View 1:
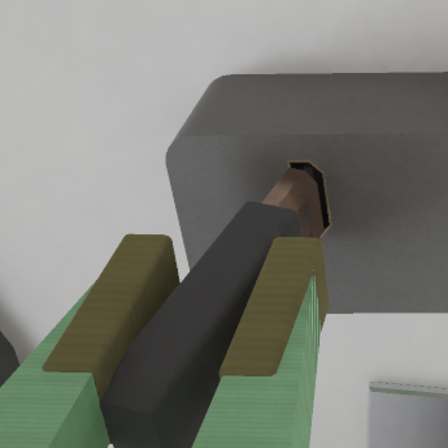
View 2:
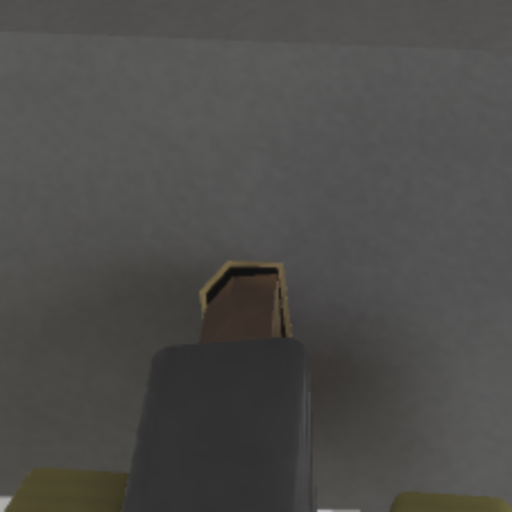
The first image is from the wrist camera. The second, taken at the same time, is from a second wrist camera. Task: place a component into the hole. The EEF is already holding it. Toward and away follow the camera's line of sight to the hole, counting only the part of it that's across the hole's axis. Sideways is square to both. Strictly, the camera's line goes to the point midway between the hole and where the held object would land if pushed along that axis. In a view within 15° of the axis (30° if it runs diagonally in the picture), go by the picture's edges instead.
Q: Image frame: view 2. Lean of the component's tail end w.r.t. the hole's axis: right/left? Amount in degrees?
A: right, 11°
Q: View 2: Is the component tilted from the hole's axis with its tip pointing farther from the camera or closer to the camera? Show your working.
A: Tip at [247, 369]
10 mm back along its center line: [235, 459]
If it were straight, that would be at [193, 470]
The difference has a component of 23.1 px closer to the camera
At about 12.86 px/mm, that's 23.1 / 12.86 = 1.8 mm
Its tail end leans asin(1.8 / 10) = 10° that way, so its tip points farther from the camera
So: farther
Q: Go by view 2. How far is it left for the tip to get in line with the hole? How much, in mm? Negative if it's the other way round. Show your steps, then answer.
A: Tip at [247, 369], hole at [251, 358]
Gap along the axis ≈ 1.2 mm
Pushed straight in, it lands at [253, 358]
Its miss has a component of 1.5 px right
Scale that way ≈ 15.72 px/mm
Offset = 1.5 / 15.72 = 0.1 mm
So: +0.1
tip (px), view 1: [308, 203]
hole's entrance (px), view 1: [310, 199]
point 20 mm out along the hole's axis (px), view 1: [276, 288]
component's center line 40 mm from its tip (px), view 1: [153, 418]
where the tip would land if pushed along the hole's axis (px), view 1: [310, 199]
